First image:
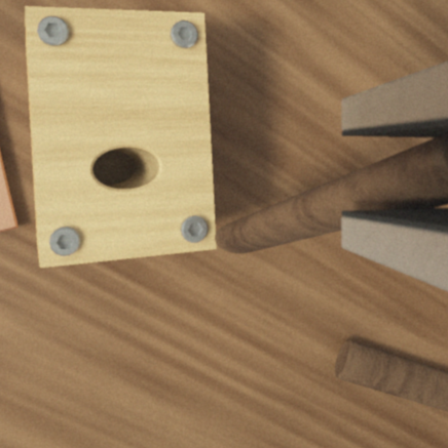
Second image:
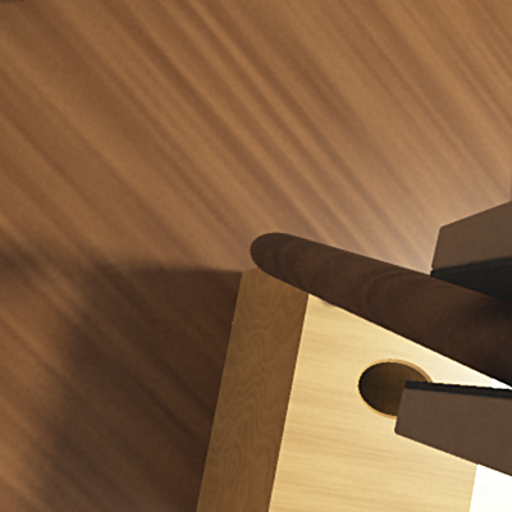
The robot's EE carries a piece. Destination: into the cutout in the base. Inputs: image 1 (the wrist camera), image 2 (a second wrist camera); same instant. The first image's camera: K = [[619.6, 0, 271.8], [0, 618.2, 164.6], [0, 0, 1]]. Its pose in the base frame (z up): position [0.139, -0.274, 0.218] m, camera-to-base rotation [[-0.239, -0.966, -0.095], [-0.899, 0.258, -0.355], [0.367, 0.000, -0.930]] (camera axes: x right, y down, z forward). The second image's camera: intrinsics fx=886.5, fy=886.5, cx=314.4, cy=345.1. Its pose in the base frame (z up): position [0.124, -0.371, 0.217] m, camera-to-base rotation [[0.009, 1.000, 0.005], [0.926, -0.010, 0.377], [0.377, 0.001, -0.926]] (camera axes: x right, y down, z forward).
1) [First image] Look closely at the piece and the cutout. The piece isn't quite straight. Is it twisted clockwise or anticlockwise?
clockwise
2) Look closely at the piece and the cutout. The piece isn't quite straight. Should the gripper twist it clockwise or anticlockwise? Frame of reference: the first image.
anticlockwise
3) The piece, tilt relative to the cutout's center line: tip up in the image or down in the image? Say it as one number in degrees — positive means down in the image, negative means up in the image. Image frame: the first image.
12.0
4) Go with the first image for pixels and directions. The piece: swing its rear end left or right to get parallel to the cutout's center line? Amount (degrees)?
right, 0.3°
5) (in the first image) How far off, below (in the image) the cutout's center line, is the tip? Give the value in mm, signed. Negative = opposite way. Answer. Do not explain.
17.3
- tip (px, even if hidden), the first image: (240, 237)
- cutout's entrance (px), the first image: (127, 168)
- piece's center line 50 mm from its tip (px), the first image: (328, 209)
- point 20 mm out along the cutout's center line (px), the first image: (141, 168)
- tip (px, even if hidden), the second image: (285, 256)
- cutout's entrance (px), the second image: (396, 389)
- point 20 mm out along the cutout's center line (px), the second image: (453, 395)
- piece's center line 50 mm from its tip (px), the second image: (405, 301)
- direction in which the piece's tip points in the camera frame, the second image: [-0.33, -0.20, 0.92]
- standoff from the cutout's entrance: 0.8 mm
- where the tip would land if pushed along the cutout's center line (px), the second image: (283, 257)
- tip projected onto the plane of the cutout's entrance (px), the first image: (239, 237)
